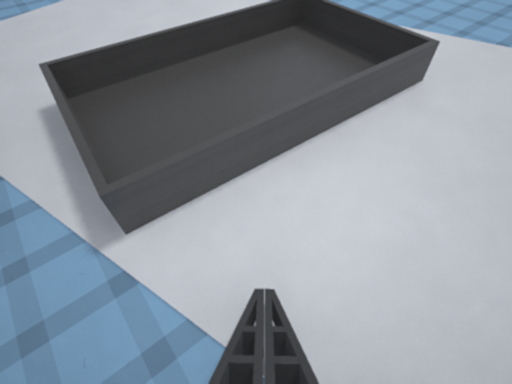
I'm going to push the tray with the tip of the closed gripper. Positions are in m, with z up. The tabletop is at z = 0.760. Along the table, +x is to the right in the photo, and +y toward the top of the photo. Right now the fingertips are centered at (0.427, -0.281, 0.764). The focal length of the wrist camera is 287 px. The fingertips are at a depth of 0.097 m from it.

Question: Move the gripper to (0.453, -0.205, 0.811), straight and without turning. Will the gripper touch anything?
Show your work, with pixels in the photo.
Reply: Path of the gripper's tip: (264, 296) to (329, 53)
Height above the table: 0.004 m to 0.051 m
Nothing is in the way.
Answer: No
